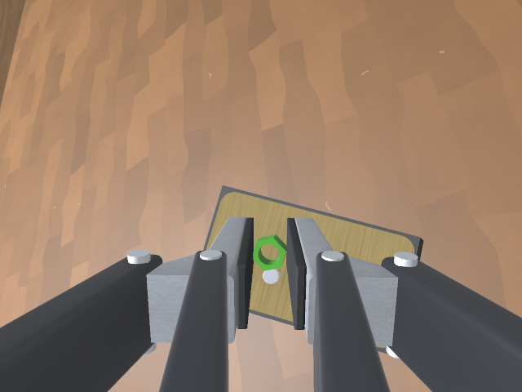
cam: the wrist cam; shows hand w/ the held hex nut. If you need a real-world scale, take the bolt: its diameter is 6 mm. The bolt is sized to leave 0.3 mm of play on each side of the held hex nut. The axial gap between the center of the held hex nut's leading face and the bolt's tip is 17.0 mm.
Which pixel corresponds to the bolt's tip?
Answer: (270, 276)
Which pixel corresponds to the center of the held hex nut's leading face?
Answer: (271, 249)
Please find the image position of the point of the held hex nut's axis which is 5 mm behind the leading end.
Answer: (268, 254)
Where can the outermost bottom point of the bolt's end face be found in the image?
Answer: (270, 284)
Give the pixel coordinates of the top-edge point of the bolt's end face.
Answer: (270, 267)
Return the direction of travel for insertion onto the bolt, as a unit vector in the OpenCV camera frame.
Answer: [0.06, 0.19, 0.98]
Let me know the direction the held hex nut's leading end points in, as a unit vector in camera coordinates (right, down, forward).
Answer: [0.18, -0.15, 0.97]
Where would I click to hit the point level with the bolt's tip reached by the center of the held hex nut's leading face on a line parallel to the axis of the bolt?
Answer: (272, 252)
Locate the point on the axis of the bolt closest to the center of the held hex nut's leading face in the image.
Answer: (269, 277)
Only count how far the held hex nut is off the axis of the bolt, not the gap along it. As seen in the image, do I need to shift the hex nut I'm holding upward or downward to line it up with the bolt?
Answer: downward
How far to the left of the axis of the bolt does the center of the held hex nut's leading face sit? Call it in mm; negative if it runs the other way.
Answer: -0.7
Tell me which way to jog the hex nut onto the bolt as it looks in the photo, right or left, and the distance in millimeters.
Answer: Left, 0.7 millimeters
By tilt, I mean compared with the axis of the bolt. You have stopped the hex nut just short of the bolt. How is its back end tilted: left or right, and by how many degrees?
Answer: Left, 7°
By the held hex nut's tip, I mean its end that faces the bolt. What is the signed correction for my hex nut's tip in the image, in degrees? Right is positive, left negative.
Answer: -7°
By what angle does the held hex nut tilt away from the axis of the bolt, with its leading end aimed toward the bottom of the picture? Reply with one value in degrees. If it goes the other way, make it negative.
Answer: -19
